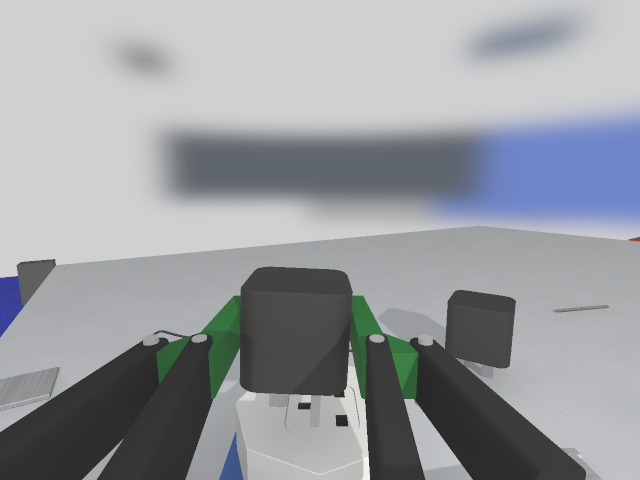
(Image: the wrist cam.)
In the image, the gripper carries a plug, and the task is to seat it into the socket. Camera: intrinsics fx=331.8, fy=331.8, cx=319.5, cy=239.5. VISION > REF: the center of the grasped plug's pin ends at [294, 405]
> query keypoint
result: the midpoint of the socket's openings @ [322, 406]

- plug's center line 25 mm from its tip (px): [296, 354]
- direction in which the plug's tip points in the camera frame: [-0.05, 0.99, 0.15]
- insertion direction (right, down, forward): [0.00, 0.99, 0.15]
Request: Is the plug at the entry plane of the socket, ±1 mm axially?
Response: no
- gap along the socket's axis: 12.3 mm
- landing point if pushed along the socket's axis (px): [294, 429]
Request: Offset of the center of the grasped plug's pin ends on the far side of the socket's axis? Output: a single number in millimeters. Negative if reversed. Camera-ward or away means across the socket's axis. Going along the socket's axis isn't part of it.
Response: -16.4
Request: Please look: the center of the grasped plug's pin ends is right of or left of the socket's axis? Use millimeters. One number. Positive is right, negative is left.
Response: -13.4
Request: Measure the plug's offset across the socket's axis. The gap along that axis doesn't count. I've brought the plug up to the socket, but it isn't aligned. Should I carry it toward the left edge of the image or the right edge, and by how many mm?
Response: The right edge, 13.4 mm
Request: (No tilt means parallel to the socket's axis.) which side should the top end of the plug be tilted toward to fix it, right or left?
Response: left
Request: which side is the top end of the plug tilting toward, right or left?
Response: right
